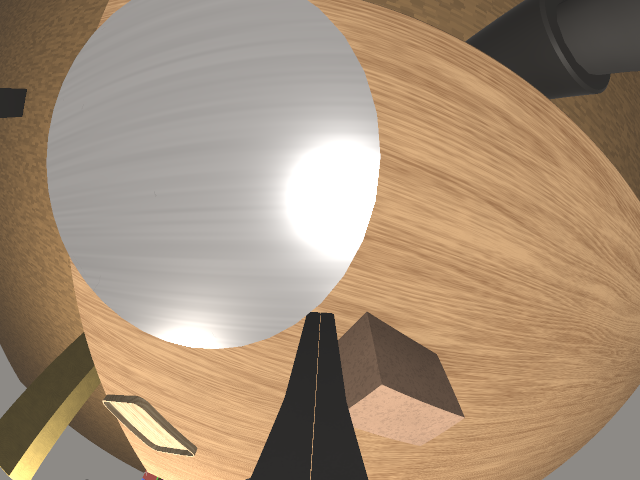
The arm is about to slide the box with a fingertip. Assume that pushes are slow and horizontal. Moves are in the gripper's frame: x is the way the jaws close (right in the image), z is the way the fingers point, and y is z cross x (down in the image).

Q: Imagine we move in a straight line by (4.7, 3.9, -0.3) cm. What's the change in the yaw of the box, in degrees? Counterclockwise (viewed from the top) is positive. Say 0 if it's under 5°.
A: -15

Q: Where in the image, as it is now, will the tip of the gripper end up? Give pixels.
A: (394, 367)

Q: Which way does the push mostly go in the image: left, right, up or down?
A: right

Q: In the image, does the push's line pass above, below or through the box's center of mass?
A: Above it

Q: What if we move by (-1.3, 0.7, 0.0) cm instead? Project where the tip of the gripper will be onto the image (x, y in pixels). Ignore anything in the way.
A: (295, 323)

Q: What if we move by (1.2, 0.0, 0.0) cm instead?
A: (344, 315)

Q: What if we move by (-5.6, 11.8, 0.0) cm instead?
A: (246, 414)

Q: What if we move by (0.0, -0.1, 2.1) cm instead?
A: (321, 290)
